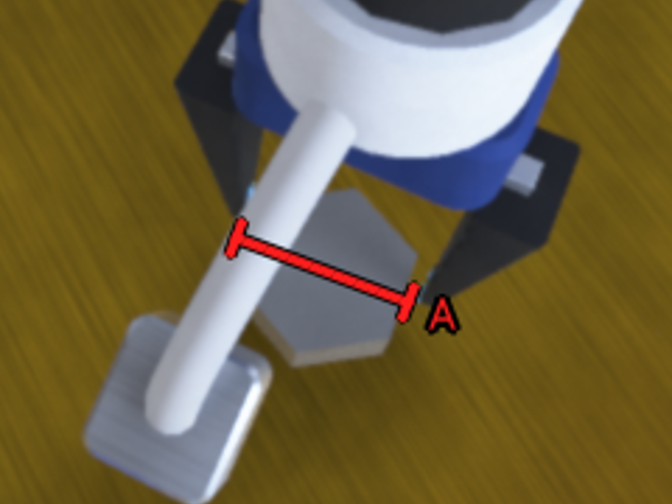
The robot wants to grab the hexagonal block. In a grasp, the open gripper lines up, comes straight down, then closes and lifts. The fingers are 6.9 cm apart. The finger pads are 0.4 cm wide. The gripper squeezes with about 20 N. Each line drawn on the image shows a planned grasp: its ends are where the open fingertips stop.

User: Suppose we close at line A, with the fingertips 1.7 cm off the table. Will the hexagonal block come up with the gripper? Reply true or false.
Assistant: true
